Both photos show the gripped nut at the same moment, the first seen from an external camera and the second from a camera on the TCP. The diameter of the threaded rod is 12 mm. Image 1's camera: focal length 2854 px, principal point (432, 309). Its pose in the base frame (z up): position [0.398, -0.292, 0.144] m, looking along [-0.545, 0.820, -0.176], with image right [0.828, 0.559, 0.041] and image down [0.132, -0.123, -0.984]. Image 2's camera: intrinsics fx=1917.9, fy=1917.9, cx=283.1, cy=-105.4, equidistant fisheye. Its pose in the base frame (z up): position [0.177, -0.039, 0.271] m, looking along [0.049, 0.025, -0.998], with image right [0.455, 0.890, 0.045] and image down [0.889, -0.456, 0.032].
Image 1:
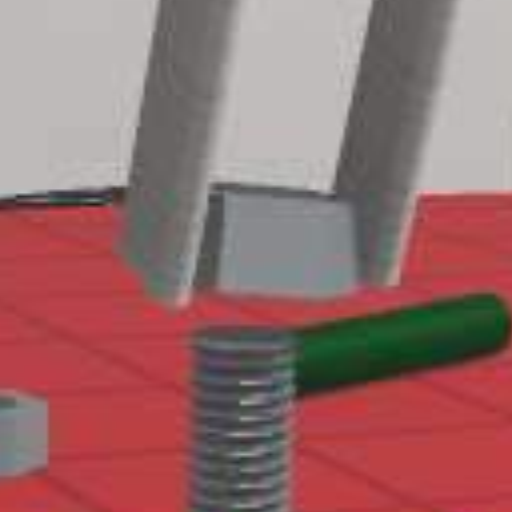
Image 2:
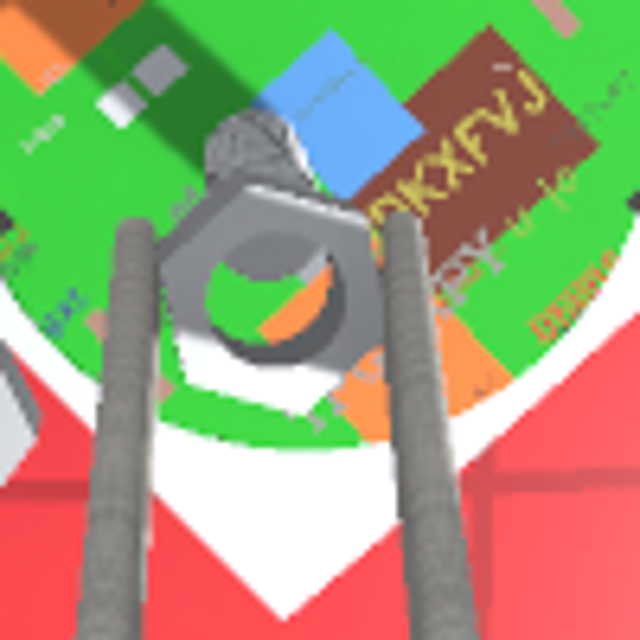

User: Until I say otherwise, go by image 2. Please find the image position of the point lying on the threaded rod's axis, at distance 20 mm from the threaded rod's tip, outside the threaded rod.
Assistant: (274, 271)
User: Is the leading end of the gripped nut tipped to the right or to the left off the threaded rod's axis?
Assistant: left
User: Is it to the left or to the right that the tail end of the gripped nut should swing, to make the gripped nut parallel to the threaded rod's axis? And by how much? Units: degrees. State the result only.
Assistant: 5° left
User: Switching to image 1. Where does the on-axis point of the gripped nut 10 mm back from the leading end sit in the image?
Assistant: (266, 194)
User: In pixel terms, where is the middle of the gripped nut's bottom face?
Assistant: (257, 286)
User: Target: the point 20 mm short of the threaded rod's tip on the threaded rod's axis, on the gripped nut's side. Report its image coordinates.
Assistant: (249, 151)
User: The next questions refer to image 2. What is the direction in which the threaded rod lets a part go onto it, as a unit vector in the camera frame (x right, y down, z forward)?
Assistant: [-0.04, -0.03, 1.00]
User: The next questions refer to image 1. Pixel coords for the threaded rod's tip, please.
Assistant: (243, 333)
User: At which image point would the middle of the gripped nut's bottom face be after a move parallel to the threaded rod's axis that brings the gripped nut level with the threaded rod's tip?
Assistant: (255, 340)
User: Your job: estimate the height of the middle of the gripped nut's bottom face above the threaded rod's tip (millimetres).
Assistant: 6
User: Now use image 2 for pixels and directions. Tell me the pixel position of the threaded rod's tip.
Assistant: (266, 225)
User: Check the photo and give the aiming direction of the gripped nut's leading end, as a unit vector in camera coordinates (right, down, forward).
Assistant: [-0.13, 0.00, 0.99]
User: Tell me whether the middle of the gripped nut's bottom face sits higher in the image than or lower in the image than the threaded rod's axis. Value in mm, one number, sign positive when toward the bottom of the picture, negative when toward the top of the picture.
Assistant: 4
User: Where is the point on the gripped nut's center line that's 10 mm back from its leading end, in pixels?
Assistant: (276, 300)
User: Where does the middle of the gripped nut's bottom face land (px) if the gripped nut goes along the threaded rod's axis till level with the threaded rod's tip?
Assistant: (261, 264)
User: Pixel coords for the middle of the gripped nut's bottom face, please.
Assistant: (263, 278)
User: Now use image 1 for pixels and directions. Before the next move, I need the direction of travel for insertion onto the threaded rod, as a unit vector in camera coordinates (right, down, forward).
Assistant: [-0.04, 0.98, 0.18]
